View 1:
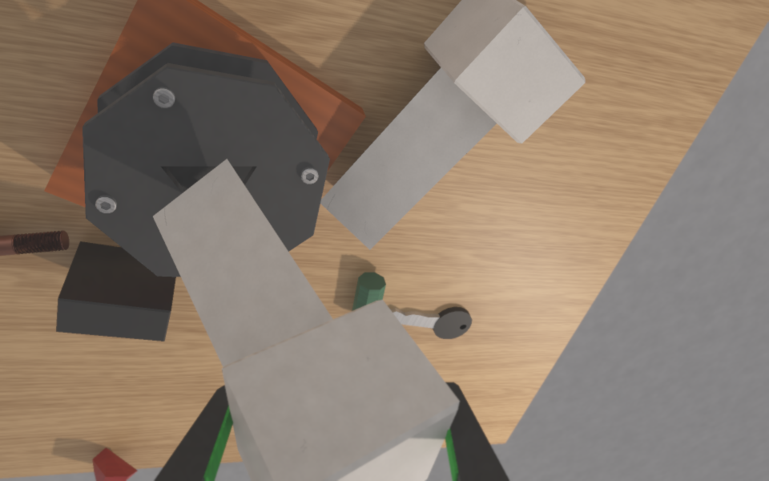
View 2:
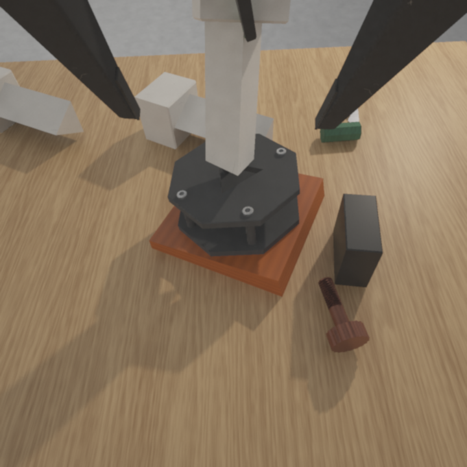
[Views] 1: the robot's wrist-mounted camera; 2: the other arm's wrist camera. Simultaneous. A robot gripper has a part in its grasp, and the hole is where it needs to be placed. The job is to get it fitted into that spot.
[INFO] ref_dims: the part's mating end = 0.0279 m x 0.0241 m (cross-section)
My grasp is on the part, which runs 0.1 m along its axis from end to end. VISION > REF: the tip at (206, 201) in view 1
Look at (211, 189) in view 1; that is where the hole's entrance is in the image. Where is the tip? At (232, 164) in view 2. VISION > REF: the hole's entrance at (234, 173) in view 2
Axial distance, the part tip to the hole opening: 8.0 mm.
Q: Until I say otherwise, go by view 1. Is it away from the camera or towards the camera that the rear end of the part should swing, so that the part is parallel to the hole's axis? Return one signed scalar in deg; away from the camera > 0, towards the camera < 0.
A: -10
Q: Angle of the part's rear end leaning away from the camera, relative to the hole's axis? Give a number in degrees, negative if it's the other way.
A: +10
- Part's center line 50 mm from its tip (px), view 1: (272, 316)
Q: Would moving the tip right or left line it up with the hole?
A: Right
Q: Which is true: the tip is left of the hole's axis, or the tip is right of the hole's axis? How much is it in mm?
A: Left, 1.5 mm
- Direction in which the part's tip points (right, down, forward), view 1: [-0.53, -0.64, 0.56]
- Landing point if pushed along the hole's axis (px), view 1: (206, 189)
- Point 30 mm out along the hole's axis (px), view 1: (211, 239)
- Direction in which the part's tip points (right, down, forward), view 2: [-0.03, 0.86, 0.51]
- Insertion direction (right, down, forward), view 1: [-0.26, -0.54, 0.80]
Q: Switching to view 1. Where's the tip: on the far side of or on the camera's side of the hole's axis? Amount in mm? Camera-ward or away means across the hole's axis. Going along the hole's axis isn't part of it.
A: Camera's side, 0.1 mm
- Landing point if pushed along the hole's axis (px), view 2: (234, 175)
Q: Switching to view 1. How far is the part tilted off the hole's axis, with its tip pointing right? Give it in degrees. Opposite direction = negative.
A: -20
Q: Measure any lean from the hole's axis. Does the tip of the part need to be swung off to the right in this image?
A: Yes.
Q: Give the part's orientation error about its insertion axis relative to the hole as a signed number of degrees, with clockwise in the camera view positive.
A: -36°
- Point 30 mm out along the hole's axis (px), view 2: (227, 129)
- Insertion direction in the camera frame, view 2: [0.12, 0.63, 0.77]
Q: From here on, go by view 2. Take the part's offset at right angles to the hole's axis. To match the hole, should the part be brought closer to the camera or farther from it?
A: Farther
